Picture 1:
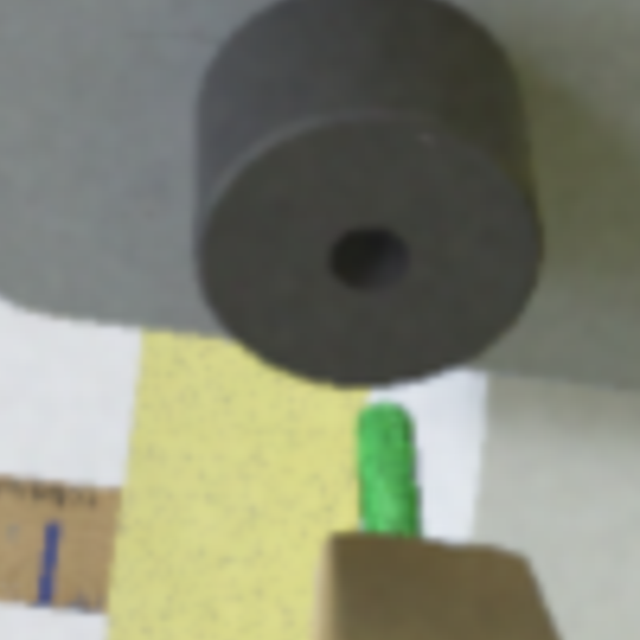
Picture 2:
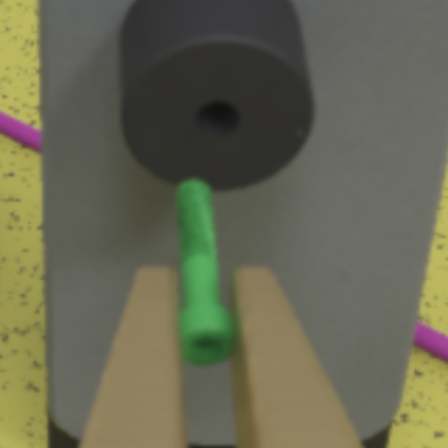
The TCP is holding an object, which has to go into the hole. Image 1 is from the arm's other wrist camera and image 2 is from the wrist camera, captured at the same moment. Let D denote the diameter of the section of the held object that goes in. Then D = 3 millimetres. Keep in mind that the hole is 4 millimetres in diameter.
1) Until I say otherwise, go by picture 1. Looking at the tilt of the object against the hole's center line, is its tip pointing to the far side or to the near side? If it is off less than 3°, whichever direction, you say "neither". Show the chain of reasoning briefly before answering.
Tip at (384, 423)
10 mm back along its center line: (395, 564)
If it were straight, that would be at (393, 565)
The difference has a component of 0.2 px to the near side
At about 16.41 px/mm, that's 0.2 / 16.41 = 0.0 mm
Its tail end leans asin(0.0 / 10) = 0° that way
Answer: neither
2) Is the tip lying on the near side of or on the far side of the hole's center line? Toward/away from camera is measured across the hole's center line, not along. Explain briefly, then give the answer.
Picture 1: tip at (384, 423), hole at (369, 259)
Picture 2: tip at (193, 193), hole at (217, 119)
Let g be the gap along the axis, d the offset away from picture 1's camera, and s the offset to the right in picture 1
s ≈ 0.2 mm
In picture 1 it looks 7.8 mm out along the axis: 0.59 g + 0.8 d = 7.8
In picture 2 it looks -2.7 mm across the axis (right is positive): -0.99 d + 0.11 s = -2.7
Solving: g = 9.5 mm, d = 2.7 mm
Answer: far side
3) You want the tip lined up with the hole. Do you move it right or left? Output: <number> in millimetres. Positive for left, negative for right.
0.2
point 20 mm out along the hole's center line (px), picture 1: (386, 527)
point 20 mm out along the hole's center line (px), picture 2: (232, 267)
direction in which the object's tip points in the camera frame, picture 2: [0.00, -0.68, 0.74]
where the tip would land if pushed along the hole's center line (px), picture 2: (188, 127)
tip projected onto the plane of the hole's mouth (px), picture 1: (375, 302)
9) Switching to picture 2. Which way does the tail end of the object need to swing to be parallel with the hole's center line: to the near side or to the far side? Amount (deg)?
0°
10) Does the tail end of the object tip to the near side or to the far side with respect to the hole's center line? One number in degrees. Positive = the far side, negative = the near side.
0
